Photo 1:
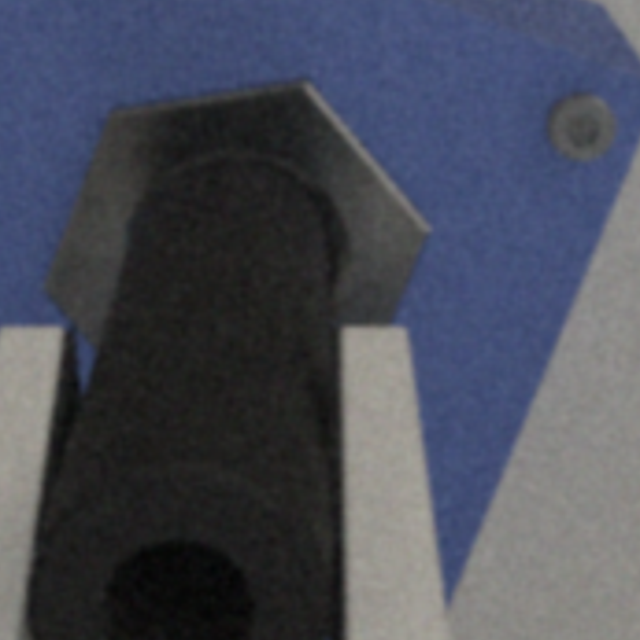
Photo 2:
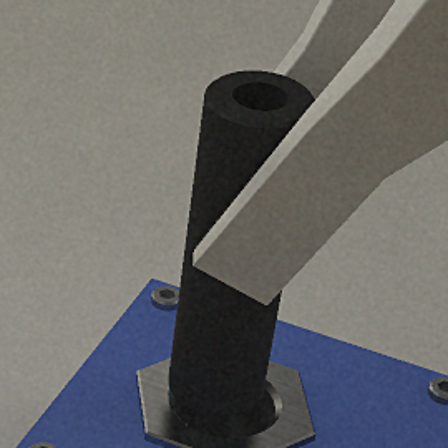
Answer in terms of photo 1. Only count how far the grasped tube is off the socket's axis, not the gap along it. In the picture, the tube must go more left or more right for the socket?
More right
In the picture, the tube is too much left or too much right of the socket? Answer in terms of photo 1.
Too much left
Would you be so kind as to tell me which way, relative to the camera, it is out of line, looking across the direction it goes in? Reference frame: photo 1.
Toward the camera
